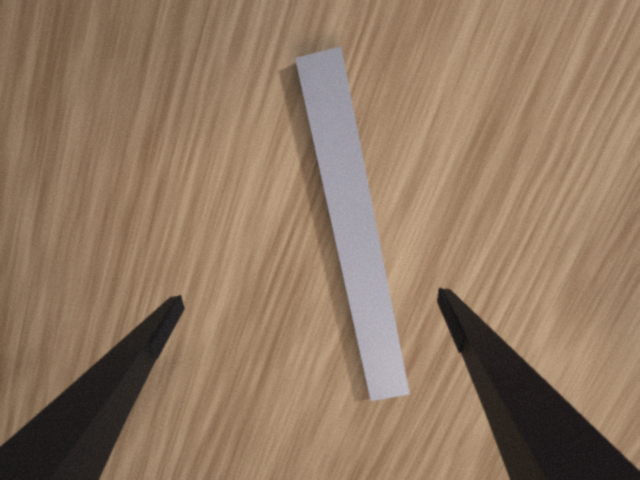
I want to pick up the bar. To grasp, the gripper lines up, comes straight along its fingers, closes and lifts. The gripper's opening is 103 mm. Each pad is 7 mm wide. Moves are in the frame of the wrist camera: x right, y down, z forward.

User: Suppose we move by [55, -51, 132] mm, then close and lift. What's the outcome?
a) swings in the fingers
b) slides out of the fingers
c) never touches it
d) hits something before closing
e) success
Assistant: e

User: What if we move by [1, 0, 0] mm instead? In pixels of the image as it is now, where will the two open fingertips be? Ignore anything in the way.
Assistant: [185, 301] and [439, 294]

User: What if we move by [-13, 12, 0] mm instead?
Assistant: [151, 331] and [405, 325]

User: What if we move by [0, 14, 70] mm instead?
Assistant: [225, 306] and [400, 301]
